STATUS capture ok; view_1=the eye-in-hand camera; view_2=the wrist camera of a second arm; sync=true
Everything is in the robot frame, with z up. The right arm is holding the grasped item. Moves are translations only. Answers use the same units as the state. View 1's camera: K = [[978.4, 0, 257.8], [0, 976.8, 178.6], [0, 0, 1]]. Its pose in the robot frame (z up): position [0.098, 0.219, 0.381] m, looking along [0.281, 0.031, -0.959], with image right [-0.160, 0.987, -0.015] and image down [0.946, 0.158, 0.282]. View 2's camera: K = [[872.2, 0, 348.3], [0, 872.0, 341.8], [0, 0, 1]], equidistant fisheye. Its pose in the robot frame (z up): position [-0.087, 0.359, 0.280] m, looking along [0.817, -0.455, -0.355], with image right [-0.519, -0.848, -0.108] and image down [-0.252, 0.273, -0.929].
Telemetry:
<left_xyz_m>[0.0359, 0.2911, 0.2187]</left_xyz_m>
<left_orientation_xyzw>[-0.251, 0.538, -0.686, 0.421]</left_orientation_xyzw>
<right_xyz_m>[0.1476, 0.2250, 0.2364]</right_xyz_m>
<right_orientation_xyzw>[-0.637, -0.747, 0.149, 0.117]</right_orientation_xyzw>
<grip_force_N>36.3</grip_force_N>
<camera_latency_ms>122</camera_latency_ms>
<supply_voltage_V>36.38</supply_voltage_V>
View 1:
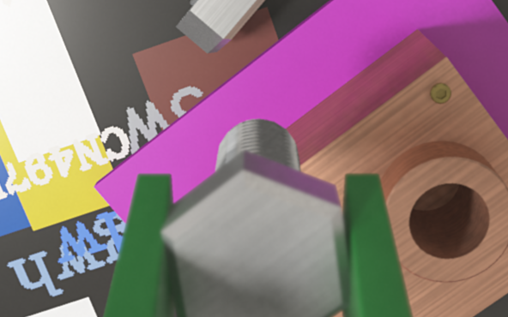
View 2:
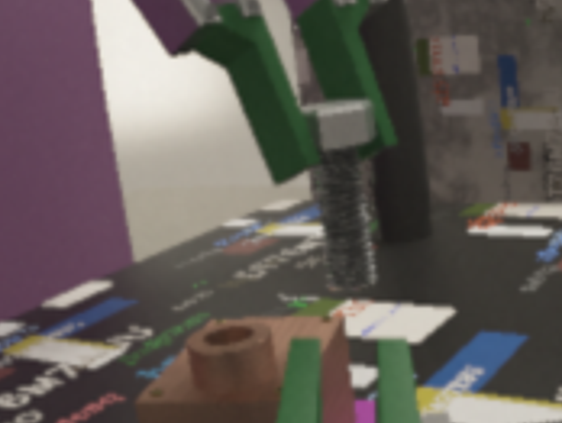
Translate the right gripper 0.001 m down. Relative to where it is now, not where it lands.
[0.0000, 0.0000, -0.0010]
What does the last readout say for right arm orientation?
[-0.637, -0.747, 0.149, 0.117]
